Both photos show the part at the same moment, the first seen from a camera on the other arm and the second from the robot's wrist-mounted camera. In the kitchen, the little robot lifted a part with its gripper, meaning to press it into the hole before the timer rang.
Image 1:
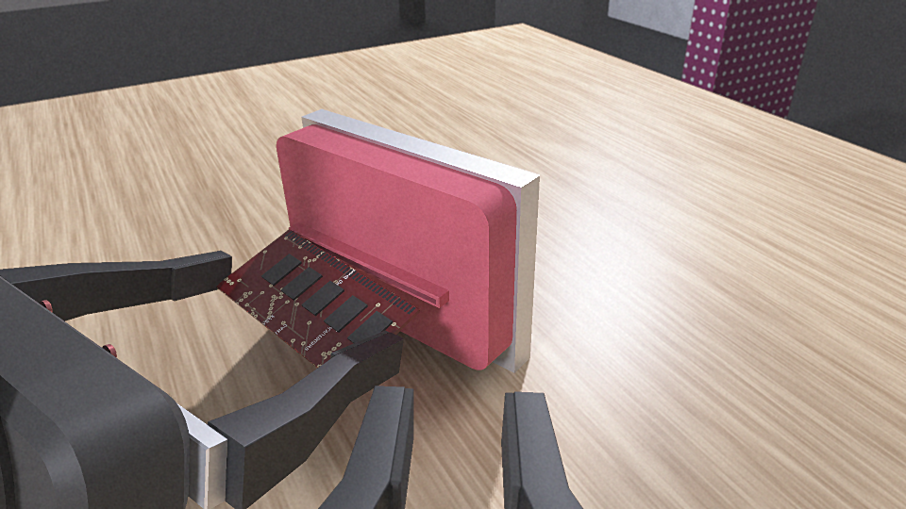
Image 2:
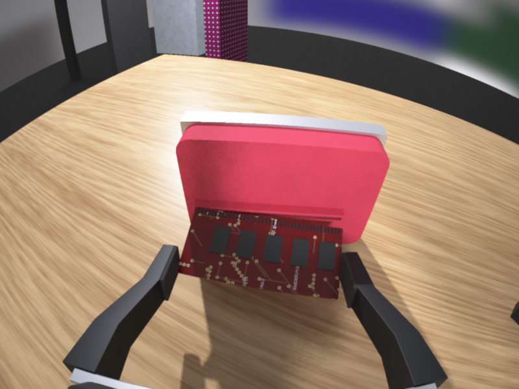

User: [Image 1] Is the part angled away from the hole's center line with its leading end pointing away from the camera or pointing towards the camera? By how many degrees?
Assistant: Towards, 15 degrees

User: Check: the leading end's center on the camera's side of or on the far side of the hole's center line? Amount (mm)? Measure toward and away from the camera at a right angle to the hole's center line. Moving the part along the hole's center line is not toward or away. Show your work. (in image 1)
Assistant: Image 1: leading end at (349, 266), hole at (357, 265)
Image 2: leading end at (268, 218), hole at (268, 214)
Let g be the gap along the axis, d the offset away from image 1's camera, and s the offset downward in image 1
s ≈ -1.1 mm
In image 1 it looks 3.1 mm out along the axis: 0.84 g + 0.55 d = 3.1
In image 2 it looks 0.0 mm across the axis (right is positive): -0.76 d + 0.65 s = 0.0
Solving: g = 4.3 mm, d = -0.9 mm
So: Camera's side, 0.9 mm
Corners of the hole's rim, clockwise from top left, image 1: (291, 232), (433, 298), (433, 303), (292, 236)
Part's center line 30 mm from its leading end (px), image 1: (290, 315)
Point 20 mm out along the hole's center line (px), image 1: (319, 287)
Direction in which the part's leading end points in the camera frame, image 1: [0.67, -0.62, 0.42]
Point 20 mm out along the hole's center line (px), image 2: (266, 243)
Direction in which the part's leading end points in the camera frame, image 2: [0.17, -0.84, 0.51]
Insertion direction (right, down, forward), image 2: [0.07, -0.68, 0.73]
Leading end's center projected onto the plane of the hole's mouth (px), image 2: (268, 213)
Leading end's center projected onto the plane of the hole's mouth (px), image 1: (356, 262)

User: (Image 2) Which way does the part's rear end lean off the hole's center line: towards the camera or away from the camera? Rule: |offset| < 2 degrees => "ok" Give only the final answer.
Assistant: Away

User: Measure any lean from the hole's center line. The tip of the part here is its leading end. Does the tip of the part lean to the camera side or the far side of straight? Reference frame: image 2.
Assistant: It leans to the camera side, by 16°.
